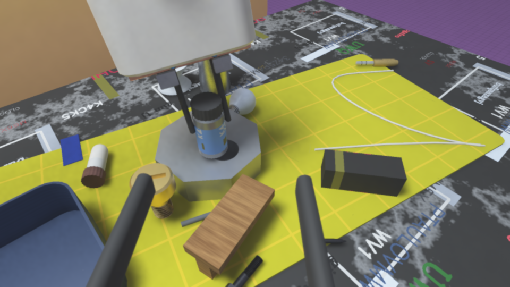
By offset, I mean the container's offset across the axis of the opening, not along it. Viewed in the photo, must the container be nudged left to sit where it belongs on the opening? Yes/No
No
